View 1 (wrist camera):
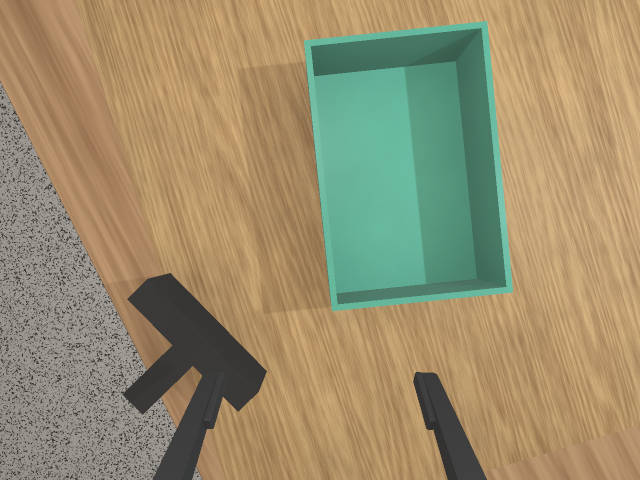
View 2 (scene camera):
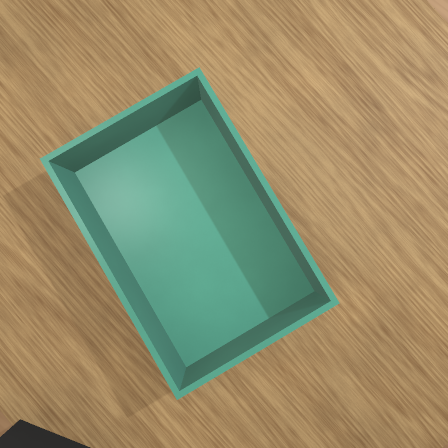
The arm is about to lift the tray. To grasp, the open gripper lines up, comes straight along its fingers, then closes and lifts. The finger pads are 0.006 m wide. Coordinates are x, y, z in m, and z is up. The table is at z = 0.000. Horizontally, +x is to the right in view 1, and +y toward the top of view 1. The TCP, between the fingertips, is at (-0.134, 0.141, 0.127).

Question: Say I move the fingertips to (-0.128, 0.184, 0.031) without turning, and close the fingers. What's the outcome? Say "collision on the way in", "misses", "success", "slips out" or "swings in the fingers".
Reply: success

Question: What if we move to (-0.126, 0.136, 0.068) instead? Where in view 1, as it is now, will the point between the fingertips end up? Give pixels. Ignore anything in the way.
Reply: (335, 336)

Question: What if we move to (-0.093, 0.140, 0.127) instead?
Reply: (434, 379)
